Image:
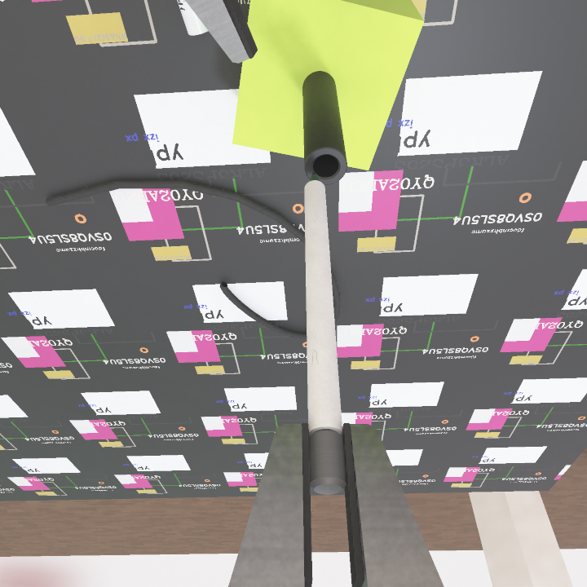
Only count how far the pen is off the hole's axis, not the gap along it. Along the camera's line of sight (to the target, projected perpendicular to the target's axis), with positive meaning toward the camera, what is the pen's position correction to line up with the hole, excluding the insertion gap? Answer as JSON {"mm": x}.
{"mm": 2}
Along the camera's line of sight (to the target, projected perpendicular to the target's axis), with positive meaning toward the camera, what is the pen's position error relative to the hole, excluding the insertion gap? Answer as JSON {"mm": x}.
{"mm": -2}
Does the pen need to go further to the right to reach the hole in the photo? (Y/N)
Y
